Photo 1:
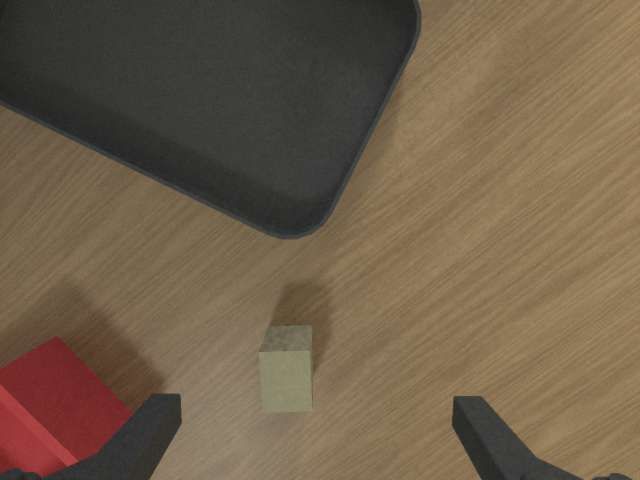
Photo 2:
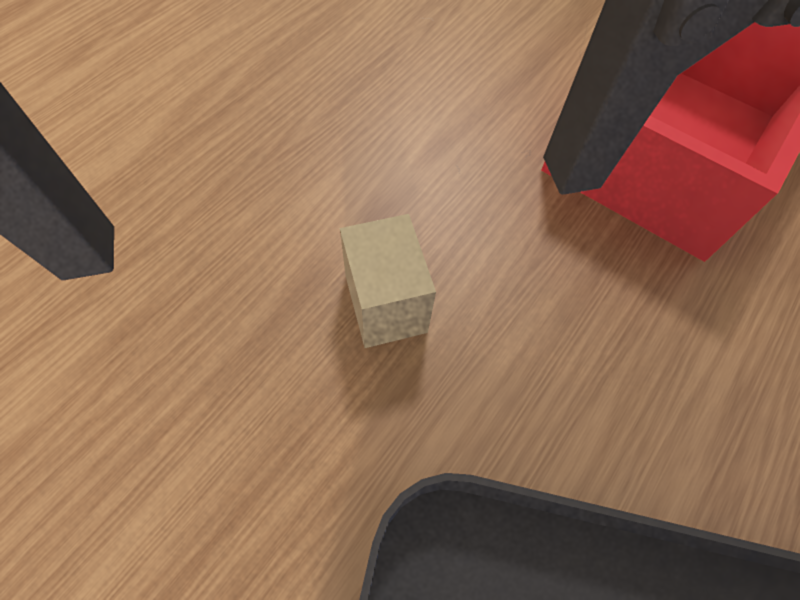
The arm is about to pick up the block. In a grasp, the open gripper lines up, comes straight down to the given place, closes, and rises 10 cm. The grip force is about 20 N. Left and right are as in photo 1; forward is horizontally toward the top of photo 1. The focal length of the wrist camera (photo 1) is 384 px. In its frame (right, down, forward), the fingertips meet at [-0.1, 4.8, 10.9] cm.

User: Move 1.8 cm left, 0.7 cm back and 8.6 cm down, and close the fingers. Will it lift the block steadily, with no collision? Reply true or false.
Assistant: false
